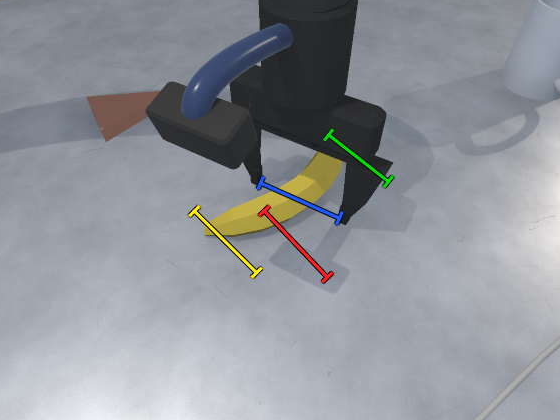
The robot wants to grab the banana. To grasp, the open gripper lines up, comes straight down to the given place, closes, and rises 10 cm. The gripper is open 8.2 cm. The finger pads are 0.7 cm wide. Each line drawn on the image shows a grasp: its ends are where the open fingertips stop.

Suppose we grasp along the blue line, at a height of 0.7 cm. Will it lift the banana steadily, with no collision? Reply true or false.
true
